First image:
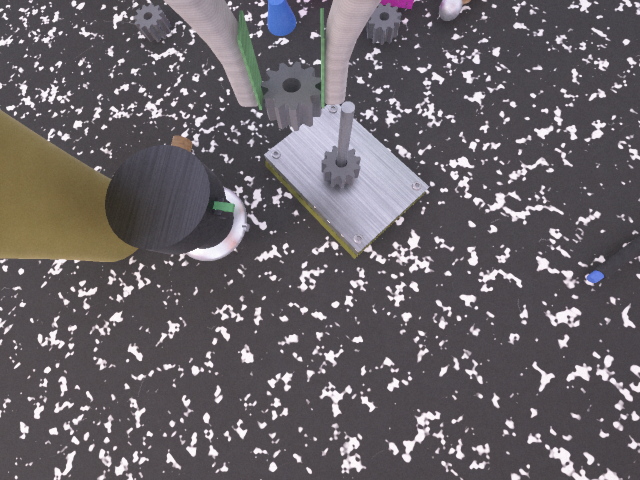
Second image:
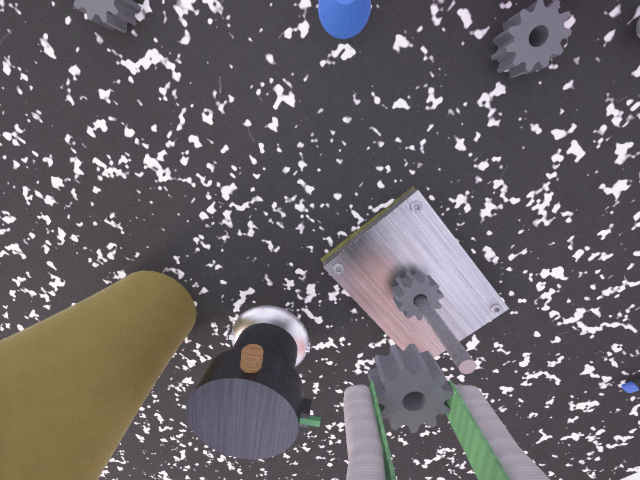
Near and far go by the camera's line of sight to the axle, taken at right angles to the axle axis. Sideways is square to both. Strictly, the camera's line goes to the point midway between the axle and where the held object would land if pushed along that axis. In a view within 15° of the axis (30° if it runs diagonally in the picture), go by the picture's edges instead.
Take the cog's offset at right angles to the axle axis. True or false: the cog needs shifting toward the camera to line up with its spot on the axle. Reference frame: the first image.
False
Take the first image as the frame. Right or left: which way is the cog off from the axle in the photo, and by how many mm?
Left, 22 mm
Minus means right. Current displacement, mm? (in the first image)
22 mm
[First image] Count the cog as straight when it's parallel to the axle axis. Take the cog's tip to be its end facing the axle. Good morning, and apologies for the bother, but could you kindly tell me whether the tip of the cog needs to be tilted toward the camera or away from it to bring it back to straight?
Away
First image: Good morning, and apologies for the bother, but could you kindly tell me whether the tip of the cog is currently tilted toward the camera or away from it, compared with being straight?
Toward
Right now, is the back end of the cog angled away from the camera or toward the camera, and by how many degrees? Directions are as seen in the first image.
Away from the camera, 3 degrees
